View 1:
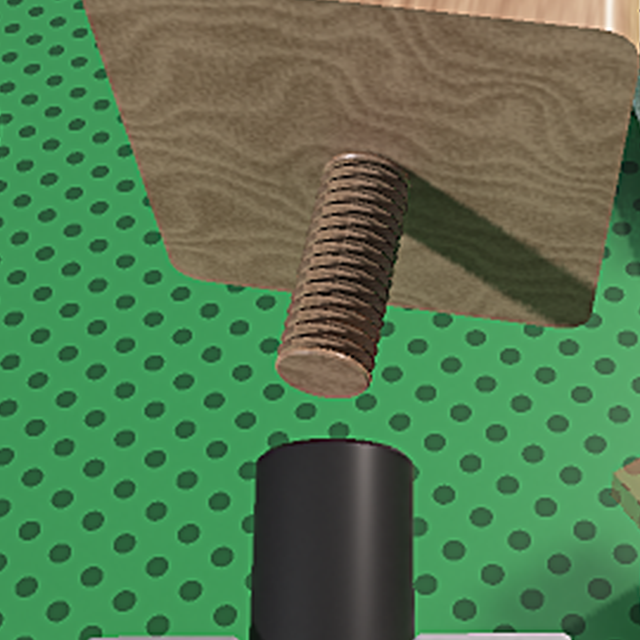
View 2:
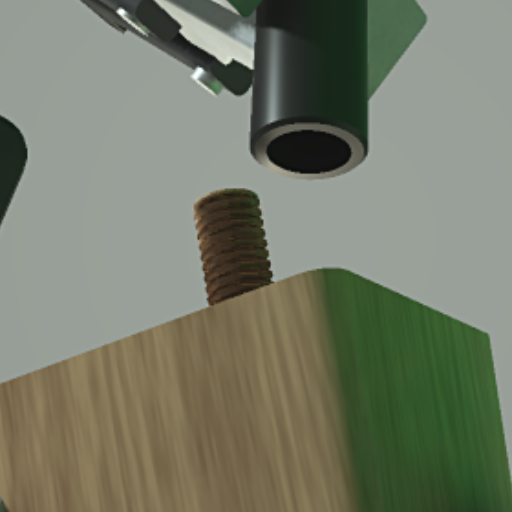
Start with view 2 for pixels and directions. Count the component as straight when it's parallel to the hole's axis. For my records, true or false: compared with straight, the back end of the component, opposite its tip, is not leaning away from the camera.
False

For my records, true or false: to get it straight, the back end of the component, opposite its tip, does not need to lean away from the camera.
True

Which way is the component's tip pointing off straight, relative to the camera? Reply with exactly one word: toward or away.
toward

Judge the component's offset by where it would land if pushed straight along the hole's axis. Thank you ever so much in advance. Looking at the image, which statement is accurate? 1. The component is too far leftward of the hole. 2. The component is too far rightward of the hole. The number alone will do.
1

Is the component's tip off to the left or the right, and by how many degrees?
The left, 12°

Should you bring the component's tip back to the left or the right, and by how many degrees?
The right, 12°

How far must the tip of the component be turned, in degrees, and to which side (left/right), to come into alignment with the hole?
12 degrees, right

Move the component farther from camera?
No
